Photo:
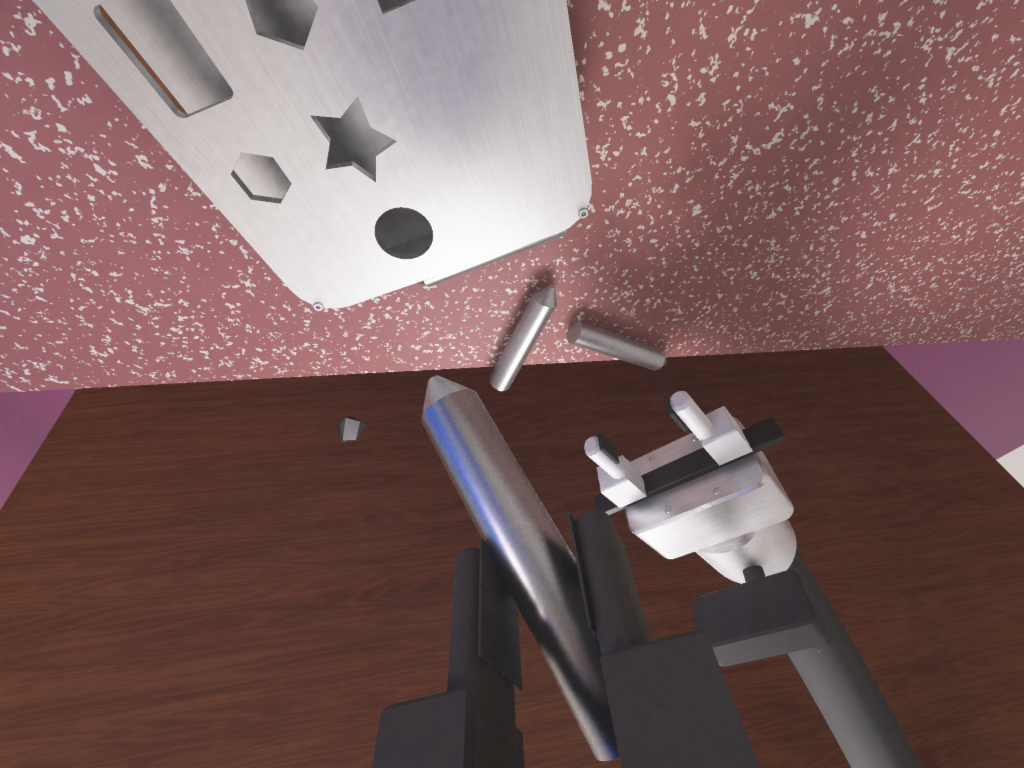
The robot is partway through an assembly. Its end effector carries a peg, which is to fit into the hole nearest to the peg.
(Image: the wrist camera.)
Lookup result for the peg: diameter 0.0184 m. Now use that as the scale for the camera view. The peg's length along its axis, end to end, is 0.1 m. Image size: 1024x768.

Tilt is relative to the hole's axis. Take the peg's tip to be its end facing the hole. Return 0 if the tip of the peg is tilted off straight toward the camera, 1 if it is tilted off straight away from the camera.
0
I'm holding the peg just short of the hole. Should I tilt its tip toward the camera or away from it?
Away from the camera.
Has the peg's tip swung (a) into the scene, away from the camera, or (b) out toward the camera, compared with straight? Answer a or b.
b
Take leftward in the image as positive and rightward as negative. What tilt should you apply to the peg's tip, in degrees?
-23°
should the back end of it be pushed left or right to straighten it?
left
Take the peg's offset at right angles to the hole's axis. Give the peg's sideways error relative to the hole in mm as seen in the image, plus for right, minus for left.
+8.6 mm
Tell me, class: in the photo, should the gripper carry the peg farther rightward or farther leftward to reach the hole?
It should carry it farther leftward.
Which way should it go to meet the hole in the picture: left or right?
Left
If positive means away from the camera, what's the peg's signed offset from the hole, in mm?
+3.7 mm
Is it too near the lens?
No
